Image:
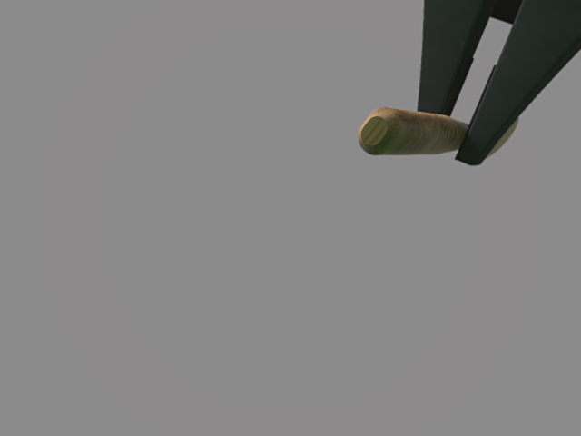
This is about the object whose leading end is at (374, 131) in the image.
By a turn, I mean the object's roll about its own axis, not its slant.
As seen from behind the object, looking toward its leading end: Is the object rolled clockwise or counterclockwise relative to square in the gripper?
Counterclockwise
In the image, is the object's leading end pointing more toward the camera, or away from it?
Toward
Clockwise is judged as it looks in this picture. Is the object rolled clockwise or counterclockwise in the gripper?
Clockwise
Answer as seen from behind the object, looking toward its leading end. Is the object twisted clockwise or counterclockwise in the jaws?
Counterclockwise
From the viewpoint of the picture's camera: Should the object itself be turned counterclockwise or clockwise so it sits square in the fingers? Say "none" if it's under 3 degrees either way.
Counterclockwise
